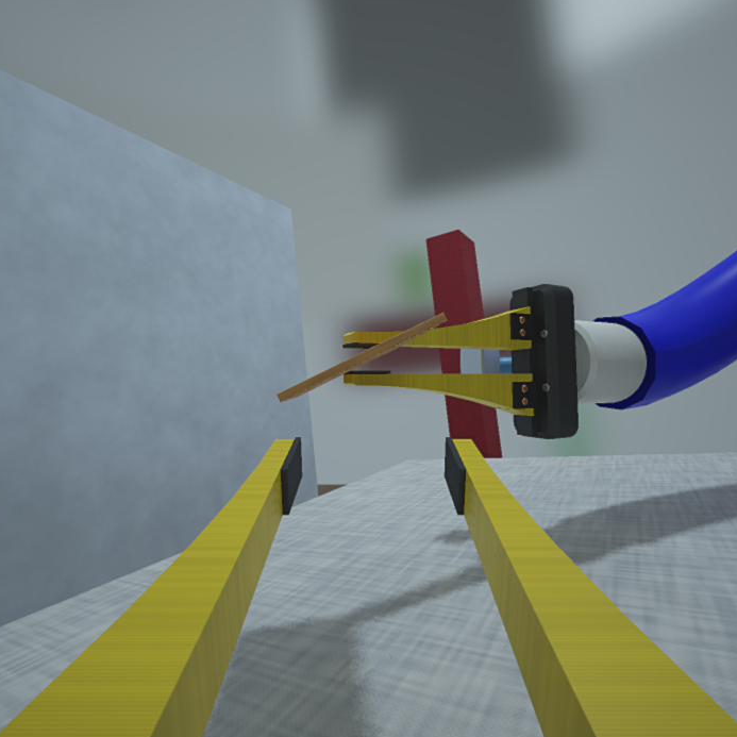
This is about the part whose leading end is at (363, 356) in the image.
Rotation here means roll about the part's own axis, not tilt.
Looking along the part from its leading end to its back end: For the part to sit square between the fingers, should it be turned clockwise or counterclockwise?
clockwise
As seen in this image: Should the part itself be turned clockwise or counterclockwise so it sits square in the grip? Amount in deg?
clockwise, 25.6°
